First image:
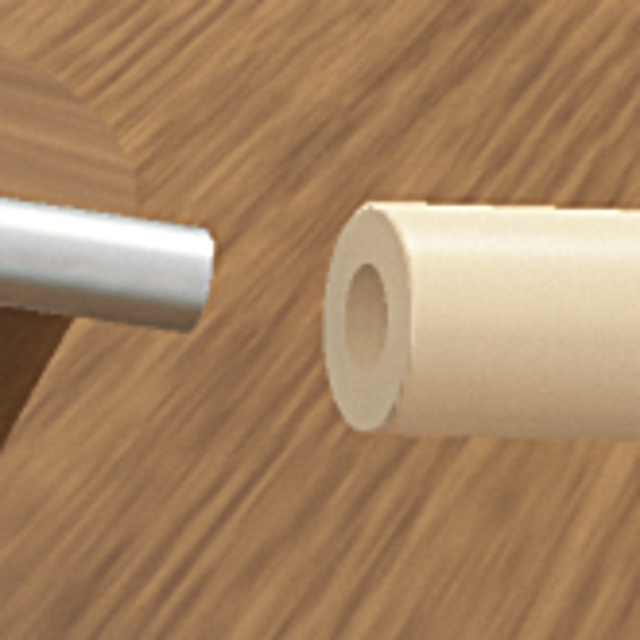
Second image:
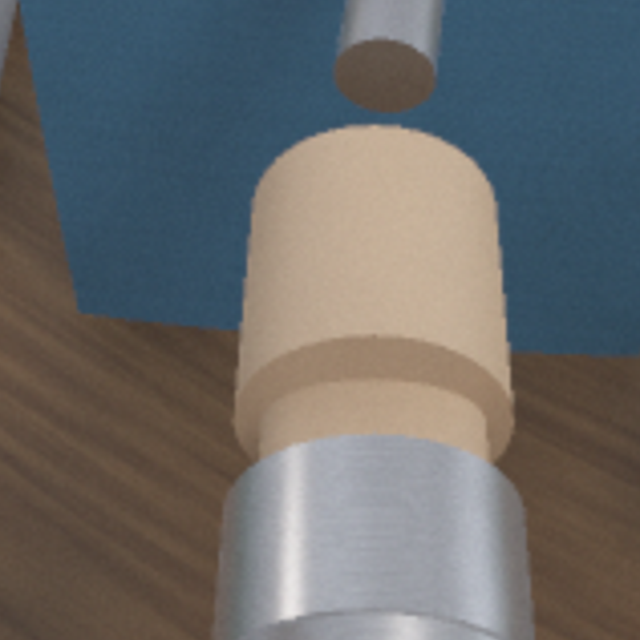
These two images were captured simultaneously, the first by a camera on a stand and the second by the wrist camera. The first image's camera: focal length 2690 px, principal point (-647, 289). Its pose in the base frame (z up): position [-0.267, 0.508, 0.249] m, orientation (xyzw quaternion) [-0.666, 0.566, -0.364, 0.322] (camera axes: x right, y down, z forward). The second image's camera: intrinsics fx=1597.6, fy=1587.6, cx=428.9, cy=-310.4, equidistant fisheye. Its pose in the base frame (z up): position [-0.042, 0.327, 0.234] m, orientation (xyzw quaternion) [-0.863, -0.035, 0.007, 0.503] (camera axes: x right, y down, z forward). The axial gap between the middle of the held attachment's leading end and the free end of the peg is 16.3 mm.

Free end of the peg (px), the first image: (194, 281)
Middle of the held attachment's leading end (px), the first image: (365, 318)
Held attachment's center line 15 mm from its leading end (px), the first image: (528, 323)
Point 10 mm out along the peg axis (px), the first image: (303, 298)
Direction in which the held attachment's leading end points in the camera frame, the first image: [-1.00, -0.03, -0.01]
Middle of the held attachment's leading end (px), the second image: (374, 214)
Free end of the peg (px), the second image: (384, 76)
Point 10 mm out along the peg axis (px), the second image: (374, 151)
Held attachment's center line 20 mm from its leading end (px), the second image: (373, 385)
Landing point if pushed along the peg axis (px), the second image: (390, 87)
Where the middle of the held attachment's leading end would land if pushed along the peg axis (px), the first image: (188, 291)
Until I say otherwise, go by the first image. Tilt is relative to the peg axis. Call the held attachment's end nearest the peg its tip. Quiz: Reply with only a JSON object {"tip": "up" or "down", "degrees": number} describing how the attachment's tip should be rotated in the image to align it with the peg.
{"tip": "up", "degrees": 7}
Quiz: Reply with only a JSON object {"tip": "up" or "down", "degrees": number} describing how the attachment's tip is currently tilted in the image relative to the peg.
{"tip": "down", "degrees": 7}
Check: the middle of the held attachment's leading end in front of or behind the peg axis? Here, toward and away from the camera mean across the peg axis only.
Behind
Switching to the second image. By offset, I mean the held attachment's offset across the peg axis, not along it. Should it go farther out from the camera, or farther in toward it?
Farther in toward the camera, 1 mm.
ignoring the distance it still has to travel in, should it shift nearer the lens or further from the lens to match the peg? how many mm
nearer the lens, 1 mm
